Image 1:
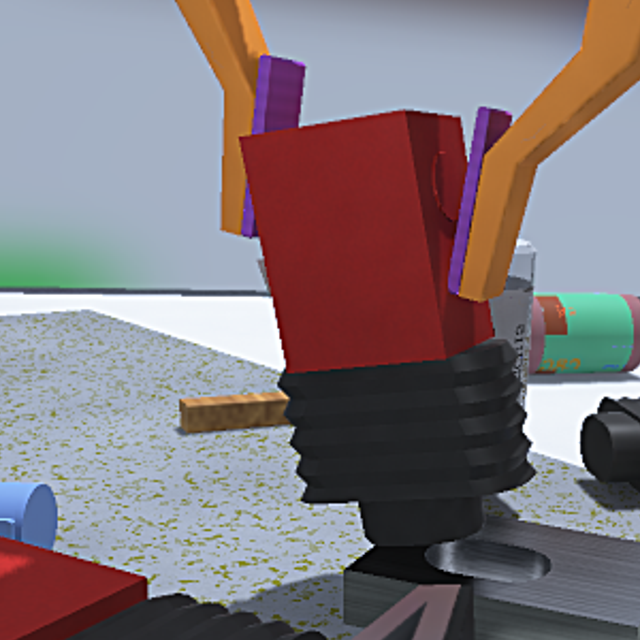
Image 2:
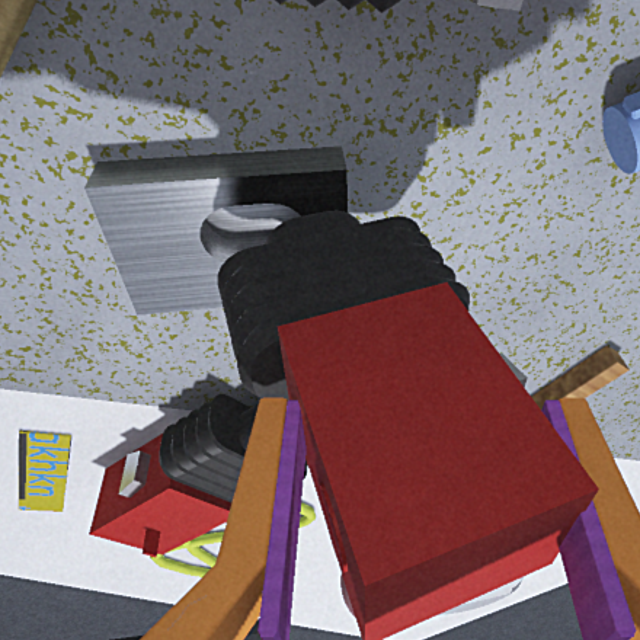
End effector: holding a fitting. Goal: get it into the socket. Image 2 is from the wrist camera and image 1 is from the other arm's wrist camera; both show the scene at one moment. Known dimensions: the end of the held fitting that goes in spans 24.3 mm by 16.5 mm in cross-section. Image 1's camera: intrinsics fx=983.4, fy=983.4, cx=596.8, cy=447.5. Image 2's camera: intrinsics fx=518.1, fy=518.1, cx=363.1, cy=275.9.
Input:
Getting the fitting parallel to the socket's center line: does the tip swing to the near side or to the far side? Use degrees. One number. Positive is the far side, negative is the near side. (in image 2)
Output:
-1
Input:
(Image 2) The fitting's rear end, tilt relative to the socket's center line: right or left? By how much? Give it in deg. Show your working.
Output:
Tip at (313, 242)
50 mm back along its center line: (397, 414)
If it were straight, that would be at (332, 429)
The difference has a component of 66.0 px right
At about 6.03 px/mm, that's 66.0 / 6.03 = 10.9 mm
Its rear end leans asin(10.9 / 50) = 13° that way, so its tip points left
Answer: Right, 13°
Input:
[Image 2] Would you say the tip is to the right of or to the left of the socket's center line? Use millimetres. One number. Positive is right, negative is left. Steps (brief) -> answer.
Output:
Tip at (313, 242), socket at (254, 235)
Gap along the axis ≈ 2.8 mm
Pushed straight in, it lands at (312, 235)
Its miss has a component of 57.9 px right
Scale that way ≈ 4.29 px/mm
Offset = 57.9 / 4.29 = 13.5 mm
Answer: 13.5
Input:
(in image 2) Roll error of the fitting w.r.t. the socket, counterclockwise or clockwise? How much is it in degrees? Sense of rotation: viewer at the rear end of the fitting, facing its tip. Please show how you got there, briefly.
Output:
Across its tip, its midline runs from (265, 252) to (358, 232)
Matched to the socket, that would run from (265, 252) to (358, 232)
So it's rolled about 0°
Answer: 0°
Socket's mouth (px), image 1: (488, 559)
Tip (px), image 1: (426, 531)
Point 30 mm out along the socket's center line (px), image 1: (497, 408)
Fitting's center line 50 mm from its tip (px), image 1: (380, 273)
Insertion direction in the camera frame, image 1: [-0.09, 0.95, 0.29]
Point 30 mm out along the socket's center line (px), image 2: (251, 329)
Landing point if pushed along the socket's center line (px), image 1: (425, 544)
